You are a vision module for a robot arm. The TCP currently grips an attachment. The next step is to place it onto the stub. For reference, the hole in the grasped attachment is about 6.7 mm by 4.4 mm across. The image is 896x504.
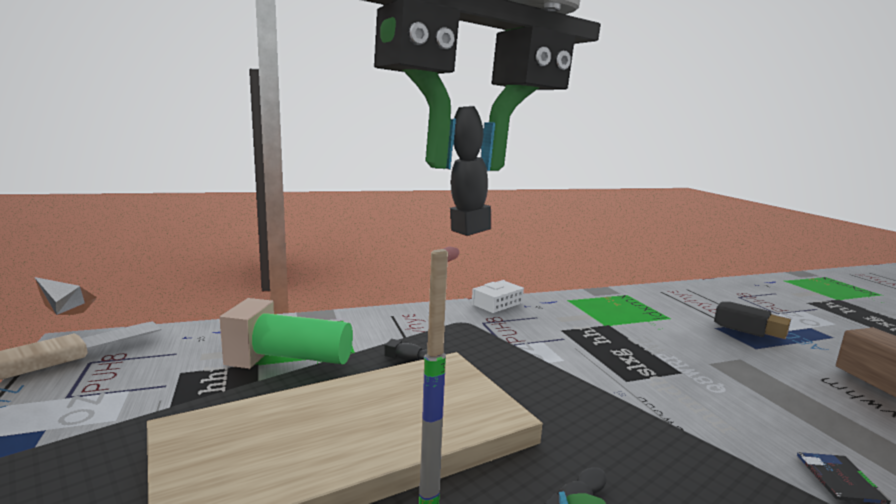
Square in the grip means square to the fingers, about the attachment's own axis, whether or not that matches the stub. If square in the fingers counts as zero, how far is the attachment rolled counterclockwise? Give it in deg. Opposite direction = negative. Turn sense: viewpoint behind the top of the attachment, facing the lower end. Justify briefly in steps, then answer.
Across its lower end, its midline runs from (458, 233) to (483, 226)
Square in the fingers, that would run from (456, 233) to (485, 227)
So it's rolled about 9° counterclockwise
Final answer: 9

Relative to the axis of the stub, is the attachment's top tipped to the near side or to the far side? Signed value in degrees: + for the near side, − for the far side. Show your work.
If it were straight, the attachment would be seen about 77° from end-on
It's seen about 73° from end-on
Its top leans 77 - 73 = 4° to the near side, so its lower end points to the far side
Final answer: 4

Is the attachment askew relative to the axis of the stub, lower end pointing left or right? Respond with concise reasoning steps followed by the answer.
Lower end at (471, 230)
30 mm back along its center line: (467, 139)
If it were straight, that would be at (476, 139)
The difference has a component of 8.9 px left
At about 3.14 px/mm, that's 8.9 / 3.14 = 2.8 mm
Its top leans asin(2.8 / 30) = 5° that way, so its lower end points right
Final answer: Right

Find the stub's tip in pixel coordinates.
(439, 250)

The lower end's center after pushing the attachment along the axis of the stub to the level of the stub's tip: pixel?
(469, 253)

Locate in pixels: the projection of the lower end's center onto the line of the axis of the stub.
(440, 227)
